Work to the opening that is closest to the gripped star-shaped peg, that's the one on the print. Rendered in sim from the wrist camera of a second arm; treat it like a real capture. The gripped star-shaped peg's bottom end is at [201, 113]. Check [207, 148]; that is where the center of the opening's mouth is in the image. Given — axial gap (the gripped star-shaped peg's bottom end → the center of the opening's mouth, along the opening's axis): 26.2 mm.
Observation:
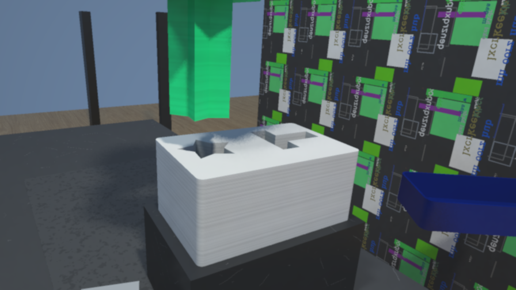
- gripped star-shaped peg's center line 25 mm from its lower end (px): [201, 78]
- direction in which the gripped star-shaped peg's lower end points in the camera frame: [-0.05, 0.95, 0.32]
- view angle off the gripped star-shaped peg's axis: 76 degrees
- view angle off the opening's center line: 71 degrees
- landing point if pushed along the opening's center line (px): [201, 148]

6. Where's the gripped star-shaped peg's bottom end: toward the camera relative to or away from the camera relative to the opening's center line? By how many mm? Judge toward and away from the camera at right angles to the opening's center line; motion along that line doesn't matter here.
Can't tell exactly from this view: somewhere between 5 mm toward and 5 mm away. A closer look or another angle would help.
